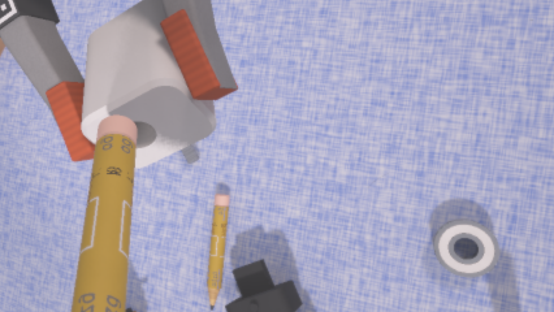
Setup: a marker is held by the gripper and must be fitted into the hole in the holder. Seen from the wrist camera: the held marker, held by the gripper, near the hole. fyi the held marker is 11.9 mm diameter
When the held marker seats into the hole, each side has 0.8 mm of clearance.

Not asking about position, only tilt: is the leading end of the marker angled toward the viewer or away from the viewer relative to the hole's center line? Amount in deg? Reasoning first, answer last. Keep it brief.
If it were straight, the marker would be seen about 47° from end-on
It's seen about 41° from end-on
Its tail end leans 47 - 41 = 6° toward the viewer, so its leading end points away from the viewer
Answer: 6° away

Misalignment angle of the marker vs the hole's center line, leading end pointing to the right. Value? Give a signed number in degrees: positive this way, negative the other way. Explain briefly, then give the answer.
Leading end at (117, 128)
50 mm back along its center line: (102, 267)
If it were straight, that would be at (115, 279)
The difference has a component of 12.2 px to the left
At about 4.2 px/mm, that's 12.2 / 4.2 = 2.9 mm
Its tail end leans asin(2.9 / 50) = 3° that way, so its leading end points to the right
Answer: 3

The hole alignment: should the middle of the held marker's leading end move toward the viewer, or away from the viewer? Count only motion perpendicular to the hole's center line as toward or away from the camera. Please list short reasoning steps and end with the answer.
Leading end at (117, 128), hole at (136, 135)
Gap along the axis ≈ 9.5 mm
Pushed straight in, it lands at (118, 106)
Its miss has a component of 29.3 px toward the viewer
Scale that way ≈ 2.15 px/mm
Offset = 29.3 / 2.15 = 13.6 mm
Answer: Away
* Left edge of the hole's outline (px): (116, 135)
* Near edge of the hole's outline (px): (136, 121)
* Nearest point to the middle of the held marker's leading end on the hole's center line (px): (136, 157)
